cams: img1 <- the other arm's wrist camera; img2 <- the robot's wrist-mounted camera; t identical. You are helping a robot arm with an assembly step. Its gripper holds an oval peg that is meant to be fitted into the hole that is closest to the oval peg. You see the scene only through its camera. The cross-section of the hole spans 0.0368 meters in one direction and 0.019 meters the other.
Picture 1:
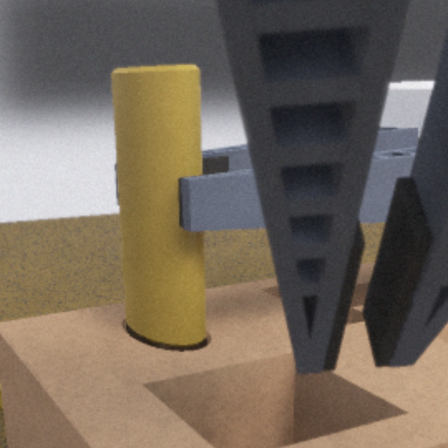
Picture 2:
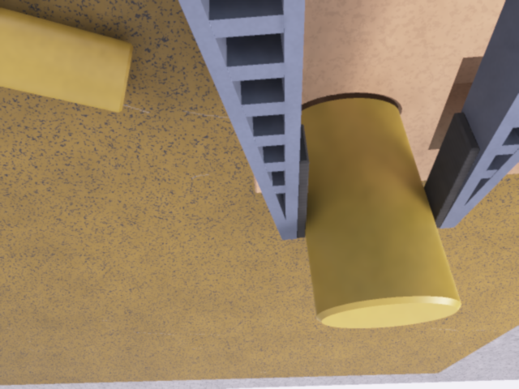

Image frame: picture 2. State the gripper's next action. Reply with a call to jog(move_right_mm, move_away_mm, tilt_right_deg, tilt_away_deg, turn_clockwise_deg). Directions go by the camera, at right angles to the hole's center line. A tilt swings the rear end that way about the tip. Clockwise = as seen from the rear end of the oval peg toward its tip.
jog(0.1, 0.0, 0, 0, 0)

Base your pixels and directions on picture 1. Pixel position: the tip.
(164, 329)

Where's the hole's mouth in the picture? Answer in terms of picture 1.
(165, 329)

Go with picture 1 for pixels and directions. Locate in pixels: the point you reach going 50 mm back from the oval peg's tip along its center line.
(157, 147)

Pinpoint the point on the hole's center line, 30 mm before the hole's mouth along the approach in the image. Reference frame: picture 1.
(160, 224)

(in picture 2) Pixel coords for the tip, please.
(344, 116)

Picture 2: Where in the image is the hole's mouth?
(344, 116)

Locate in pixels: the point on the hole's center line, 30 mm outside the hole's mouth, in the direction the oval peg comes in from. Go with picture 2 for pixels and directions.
(360, 187)

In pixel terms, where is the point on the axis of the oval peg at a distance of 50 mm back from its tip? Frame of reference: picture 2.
(373, 246)

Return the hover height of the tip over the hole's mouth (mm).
0 mm

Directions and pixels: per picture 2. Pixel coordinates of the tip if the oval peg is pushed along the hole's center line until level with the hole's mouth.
(344, 116)

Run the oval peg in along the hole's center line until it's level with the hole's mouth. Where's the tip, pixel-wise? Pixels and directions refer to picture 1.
(164, 329)
